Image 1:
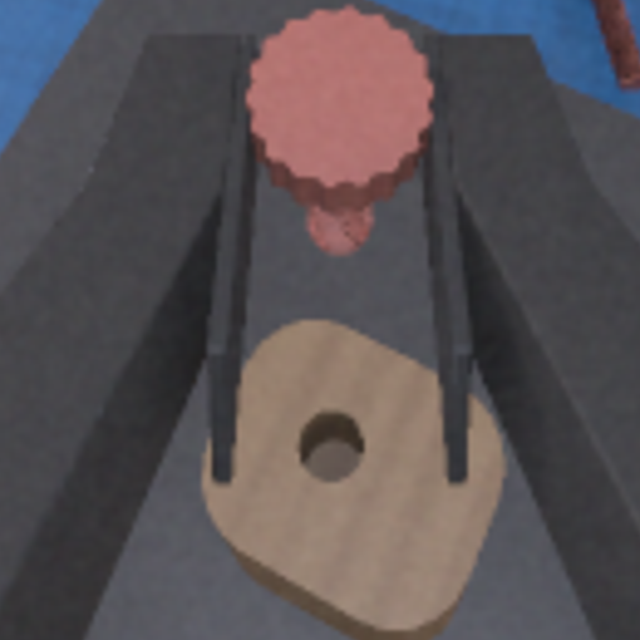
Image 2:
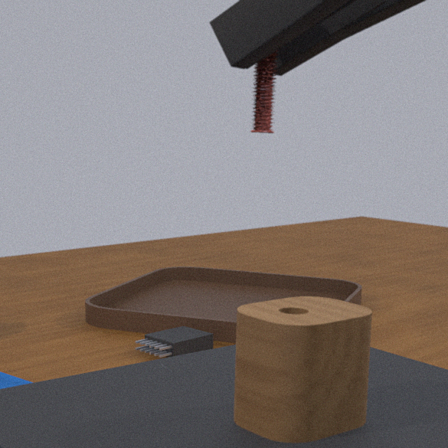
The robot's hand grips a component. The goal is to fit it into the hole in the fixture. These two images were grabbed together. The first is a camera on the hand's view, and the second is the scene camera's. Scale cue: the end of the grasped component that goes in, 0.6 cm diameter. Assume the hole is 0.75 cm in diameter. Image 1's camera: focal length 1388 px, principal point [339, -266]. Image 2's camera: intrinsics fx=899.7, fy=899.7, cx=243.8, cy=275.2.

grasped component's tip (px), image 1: [339, 224]
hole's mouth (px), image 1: [331, 445]
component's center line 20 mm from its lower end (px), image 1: [339, 144]
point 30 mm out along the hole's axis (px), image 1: [322, 381]
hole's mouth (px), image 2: [293, 310]
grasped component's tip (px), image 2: [262, 132]
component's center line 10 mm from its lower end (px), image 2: [264, 91]
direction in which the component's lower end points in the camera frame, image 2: [-0.04, 0.99, 0.17]
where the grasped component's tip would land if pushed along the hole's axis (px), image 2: [256, 304]
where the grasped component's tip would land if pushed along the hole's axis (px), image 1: [348, 344]

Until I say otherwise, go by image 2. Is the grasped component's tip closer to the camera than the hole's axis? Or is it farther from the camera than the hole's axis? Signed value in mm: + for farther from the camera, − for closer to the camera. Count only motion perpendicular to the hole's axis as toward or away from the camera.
5.7

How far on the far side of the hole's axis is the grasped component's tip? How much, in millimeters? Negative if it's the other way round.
5.7

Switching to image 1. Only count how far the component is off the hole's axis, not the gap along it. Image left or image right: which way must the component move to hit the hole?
Image left

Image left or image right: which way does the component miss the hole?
Image right
